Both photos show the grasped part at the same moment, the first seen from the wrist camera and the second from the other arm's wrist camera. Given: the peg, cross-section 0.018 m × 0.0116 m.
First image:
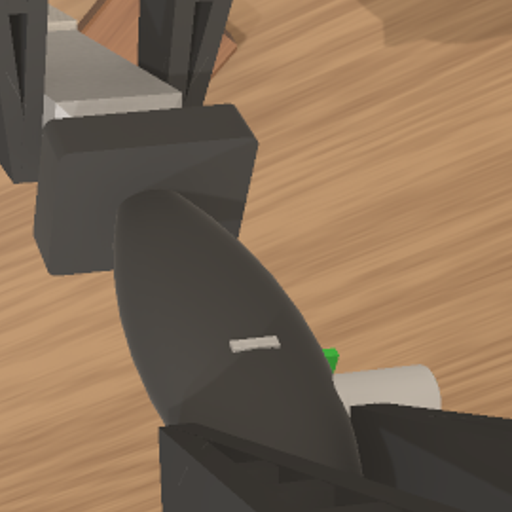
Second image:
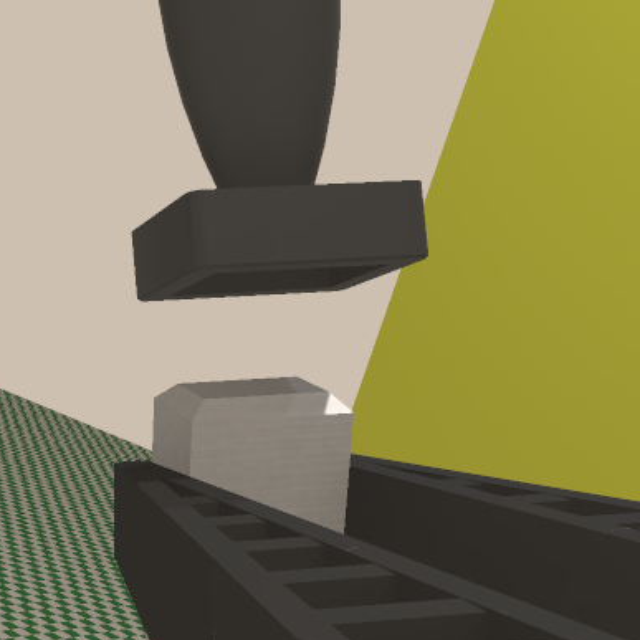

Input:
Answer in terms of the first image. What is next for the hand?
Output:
Swing the grasped part's tail end 19.5 degrees toward the top of the picture, pivoting on its leading end. Shift the grasped part 2.4 mm to the right and 1.1 mm toward the top of the picture. Then guide it straight on.
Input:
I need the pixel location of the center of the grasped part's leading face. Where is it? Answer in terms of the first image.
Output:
(132, 172)
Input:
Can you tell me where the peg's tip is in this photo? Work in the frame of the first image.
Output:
(122, 142)
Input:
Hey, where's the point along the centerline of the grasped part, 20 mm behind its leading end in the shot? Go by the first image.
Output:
(180, 266)
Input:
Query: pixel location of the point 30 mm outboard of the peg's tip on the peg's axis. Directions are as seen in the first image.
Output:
(201, 202)
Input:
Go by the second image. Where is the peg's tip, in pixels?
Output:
(251, 387)
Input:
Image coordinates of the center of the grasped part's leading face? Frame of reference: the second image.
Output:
(275, 280)
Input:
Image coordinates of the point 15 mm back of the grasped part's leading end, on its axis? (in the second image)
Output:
(262, 146)
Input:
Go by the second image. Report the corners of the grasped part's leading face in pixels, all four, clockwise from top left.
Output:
(133, 302), (196, 268), (434, 256), (342, 291)
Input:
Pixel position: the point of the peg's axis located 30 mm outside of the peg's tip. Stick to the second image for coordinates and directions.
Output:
(268, 107)
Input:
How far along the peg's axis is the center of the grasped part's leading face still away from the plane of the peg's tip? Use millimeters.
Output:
11.6 mm
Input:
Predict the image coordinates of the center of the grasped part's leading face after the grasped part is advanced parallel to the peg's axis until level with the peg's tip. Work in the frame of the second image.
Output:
(268, 384)
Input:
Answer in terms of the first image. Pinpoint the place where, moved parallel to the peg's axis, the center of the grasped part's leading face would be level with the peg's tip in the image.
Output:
(105, 150)
